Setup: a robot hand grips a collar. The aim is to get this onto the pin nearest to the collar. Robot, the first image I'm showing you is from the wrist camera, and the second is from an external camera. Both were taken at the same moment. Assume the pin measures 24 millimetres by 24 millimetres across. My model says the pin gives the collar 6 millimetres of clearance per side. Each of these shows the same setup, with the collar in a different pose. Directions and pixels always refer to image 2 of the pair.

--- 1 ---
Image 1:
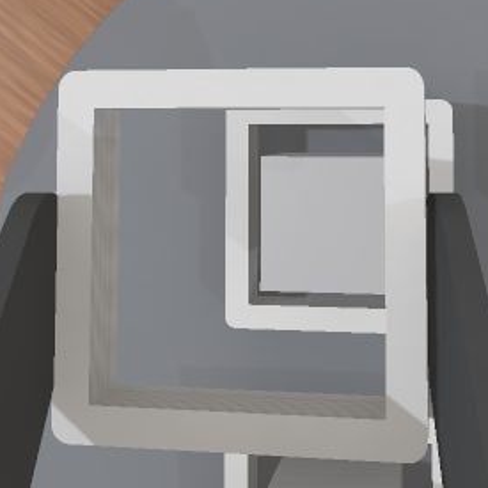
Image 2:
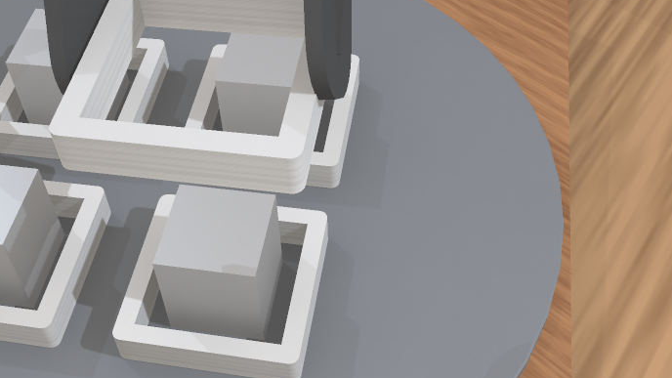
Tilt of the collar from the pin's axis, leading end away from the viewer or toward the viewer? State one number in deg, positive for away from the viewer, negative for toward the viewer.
0
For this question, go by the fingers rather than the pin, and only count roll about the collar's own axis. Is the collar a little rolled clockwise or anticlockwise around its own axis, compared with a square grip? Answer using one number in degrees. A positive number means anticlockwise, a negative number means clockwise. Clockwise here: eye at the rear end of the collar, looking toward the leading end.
0
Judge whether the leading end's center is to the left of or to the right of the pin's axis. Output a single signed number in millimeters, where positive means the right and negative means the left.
3.5
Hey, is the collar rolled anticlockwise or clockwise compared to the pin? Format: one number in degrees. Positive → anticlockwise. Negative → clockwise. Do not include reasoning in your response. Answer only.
0
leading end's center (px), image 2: (208, 93)
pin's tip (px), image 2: (215, 228)
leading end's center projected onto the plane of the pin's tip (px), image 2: (232, 235)
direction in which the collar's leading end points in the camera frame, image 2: [0.08, 0.63, 0.77]

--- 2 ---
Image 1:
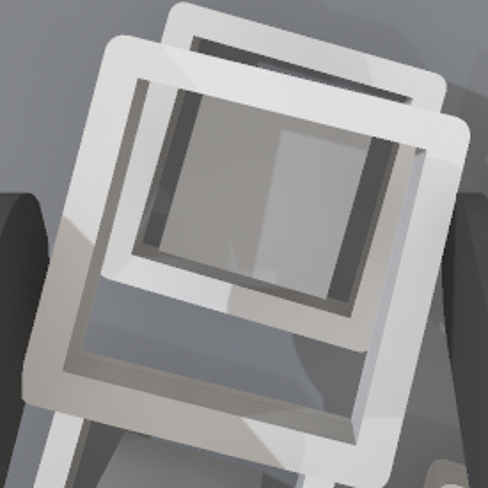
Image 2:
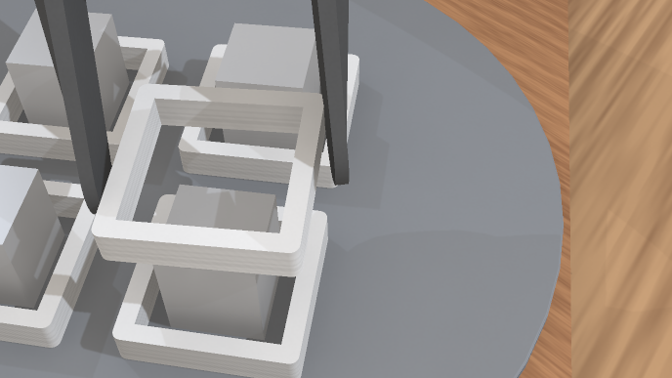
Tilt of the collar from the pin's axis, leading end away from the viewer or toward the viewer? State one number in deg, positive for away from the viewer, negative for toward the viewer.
2
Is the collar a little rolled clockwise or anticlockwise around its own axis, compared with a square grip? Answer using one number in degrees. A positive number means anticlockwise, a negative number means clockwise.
-14
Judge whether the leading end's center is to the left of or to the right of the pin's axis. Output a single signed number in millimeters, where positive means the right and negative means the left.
2.4
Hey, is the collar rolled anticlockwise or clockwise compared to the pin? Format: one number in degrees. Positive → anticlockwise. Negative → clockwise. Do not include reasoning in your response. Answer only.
2
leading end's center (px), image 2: (218, 187)
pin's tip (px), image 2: (215, 228)
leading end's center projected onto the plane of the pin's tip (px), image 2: (221, 206)
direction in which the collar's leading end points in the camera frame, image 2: [0.09, 0.61, 0.79]

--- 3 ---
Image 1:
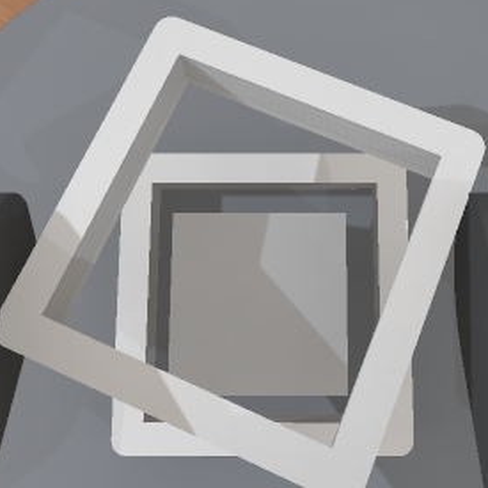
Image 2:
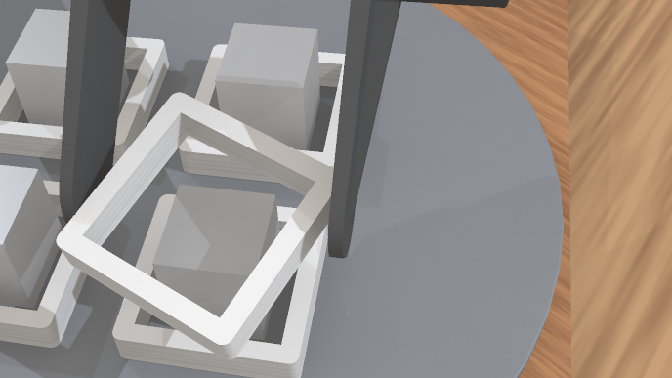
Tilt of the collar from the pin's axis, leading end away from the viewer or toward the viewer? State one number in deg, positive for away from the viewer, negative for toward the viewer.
10
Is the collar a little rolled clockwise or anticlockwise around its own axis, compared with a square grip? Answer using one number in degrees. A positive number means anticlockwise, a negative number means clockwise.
-23
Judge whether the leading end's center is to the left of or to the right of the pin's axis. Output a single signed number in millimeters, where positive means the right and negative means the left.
-2.1
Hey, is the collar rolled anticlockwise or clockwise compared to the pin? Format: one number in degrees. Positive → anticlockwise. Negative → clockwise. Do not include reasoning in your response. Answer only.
-23
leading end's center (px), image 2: (206, 228)
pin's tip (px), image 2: (215, 228)
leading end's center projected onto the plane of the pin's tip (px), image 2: (210, 251)
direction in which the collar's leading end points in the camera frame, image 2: [0.11, 0.48, 0.87]

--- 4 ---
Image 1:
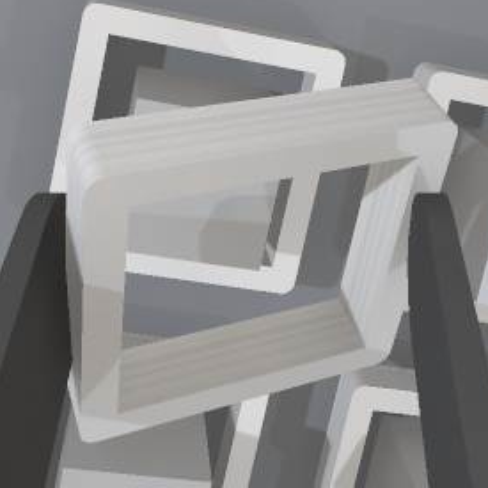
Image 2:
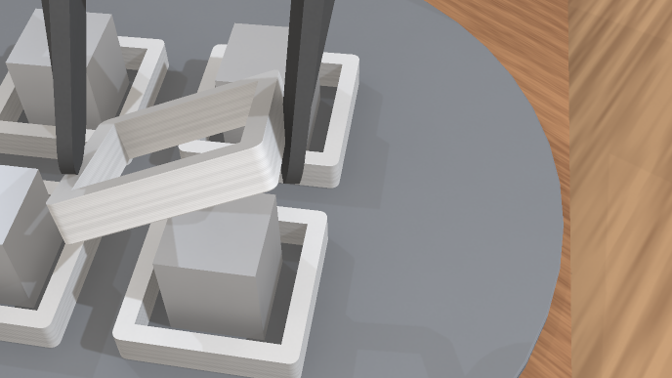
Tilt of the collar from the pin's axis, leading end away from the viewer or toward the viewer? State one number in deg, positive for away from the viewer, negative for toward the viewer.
-27
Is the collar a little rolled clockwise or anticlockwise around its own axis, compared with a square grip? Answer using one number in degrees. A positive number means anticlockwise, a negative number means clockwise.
-9
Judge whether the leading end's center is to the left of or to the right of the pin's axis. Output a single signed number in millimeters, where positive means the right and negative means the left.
-3.8
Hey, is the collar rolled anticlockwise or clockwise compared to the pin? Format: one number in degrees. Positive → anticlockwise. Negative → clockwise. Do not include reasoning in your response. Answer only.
11
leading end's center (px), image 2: (186, 170)
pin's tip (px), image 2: (215, 228)
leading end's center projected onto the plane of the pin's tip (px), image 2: (199, 229)
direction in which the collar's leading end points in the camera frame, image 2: [0.32, 0.86, 0.39]

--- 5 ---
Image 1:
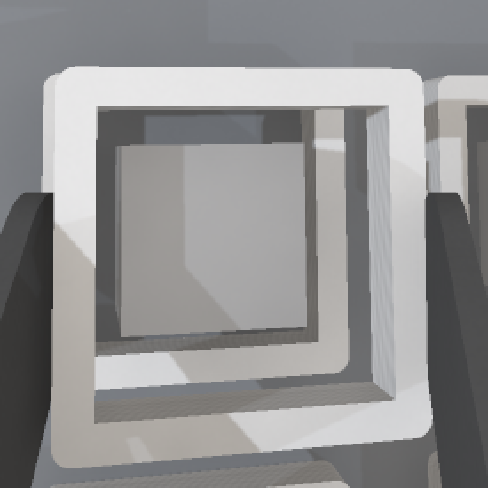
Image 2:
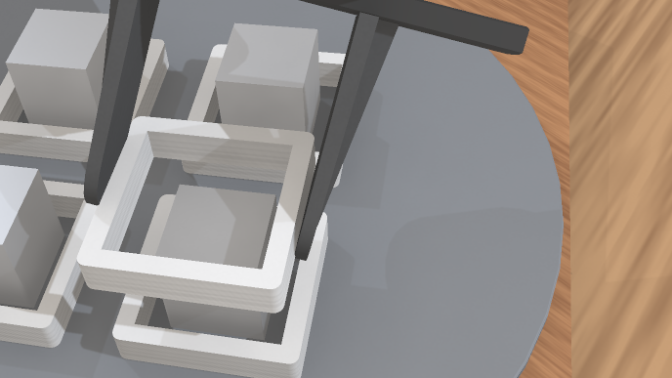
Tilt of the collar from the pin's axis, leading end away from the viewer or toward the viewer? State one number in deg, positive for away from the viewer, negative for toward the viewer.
0
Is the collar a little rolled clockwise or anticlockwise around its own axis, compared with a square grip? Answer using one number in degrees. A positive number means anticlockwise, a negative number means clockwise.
1
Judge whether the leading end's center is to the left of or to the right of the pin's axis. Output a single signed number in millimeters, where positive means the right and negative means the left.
-1.9
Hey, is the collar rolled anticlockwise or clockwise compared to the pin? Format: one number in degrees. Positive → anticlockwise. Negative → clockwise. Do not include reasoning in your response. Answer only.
0
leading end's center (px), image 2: (205, 221)
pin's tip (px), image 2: (215, 228)
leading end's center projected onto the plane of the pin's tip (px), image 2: (206, 222)
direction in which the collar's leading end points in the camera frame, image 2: [0.08, 0.64, 0.77]

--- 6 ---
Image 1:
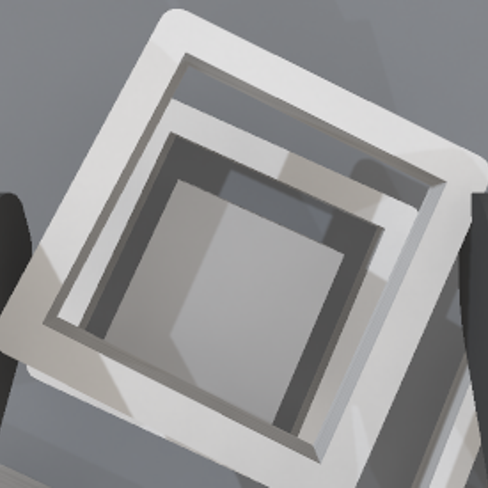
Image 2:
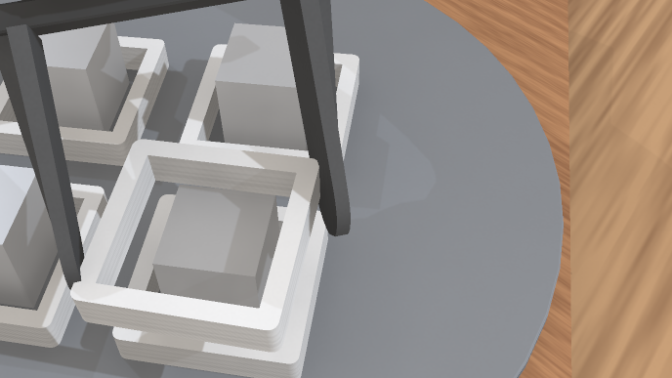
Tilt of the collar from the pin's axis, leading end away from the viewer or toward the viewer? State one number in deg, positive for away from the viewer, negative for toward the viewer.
1
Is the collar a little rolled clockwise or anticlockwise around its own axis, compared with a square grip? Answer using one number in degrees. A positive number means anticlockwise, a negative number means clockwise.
-26
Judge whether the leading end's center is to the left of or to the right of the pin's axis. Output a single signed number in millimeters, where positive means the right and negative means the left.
-3.2
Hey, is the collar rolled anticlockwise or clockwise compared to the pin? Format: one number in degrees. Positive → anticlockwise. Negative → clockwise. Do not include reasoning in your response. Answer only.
-2
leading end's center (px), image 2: (206, 250)
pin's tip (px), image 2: (215, 228)
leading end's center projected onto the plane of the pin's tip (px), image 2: (206, 254)
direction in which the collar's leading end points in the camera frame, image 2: [0.10, 0.61, 0.78]
